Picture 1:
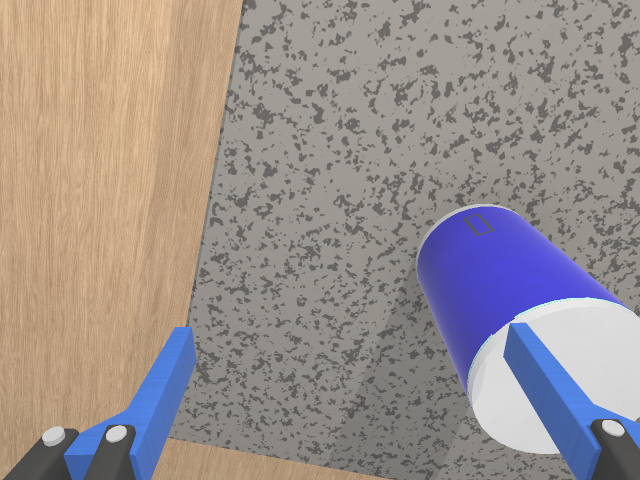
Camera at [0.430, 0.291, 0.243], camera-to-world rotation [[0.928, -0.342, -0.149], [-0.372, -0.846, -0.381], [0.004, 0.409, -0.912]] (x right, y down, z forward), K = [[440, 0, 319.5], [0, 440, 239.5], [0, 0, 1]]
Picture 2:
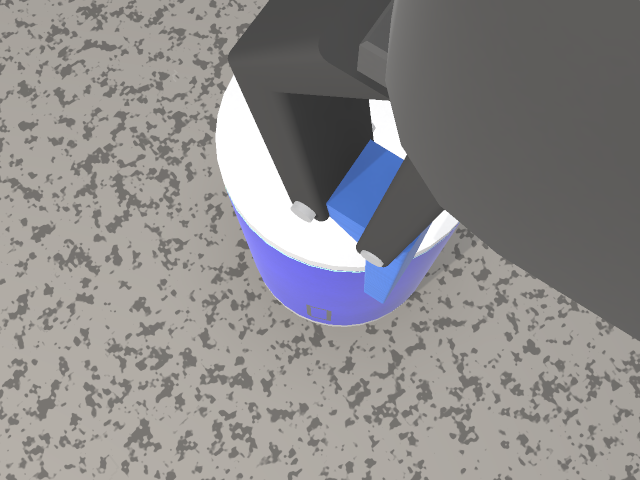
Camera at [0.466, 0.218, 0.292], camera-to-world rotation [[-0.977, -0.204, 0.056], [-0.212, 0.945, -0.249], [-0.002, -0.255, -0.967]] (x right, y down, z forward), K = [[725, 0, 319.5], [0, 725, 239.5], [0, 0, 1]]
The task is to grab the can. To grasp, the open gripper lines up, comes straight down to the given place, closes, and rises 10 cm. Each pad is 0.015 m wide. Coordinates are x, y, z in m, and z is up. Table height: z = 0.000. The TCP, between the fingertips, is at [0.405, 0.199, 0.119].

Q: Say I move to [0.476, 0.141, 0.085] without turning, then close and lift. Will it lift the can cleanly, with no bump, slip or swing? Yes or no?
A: Yes
